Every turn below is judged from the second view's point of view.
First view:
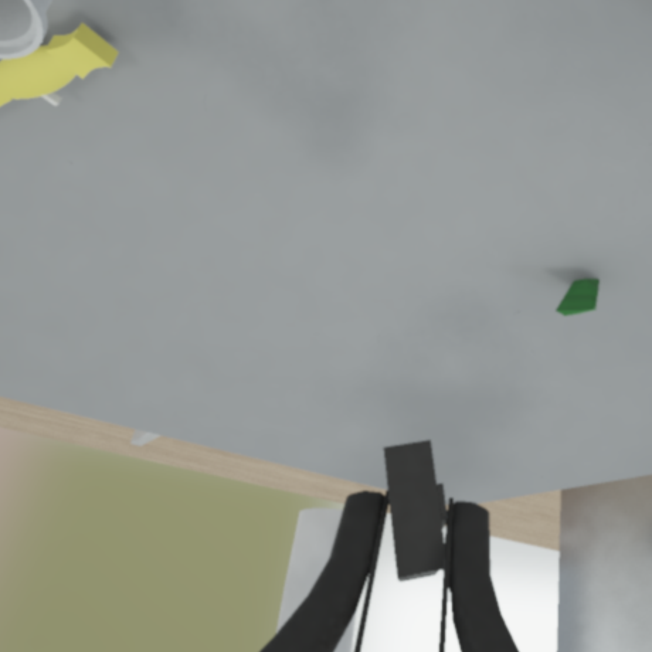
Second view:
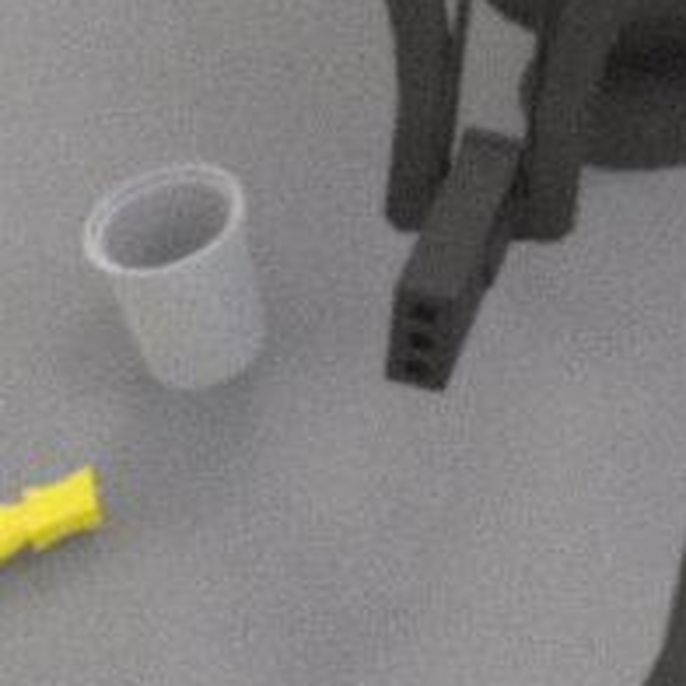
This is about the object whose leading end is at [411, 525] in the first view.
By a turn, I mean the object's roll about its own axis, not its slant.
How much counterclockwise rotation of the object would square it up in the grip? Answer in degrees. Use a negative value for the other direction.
15

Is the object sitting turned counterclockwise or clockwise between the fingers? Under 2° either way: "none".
clockwise

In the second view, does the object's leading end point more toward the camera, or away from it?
toward
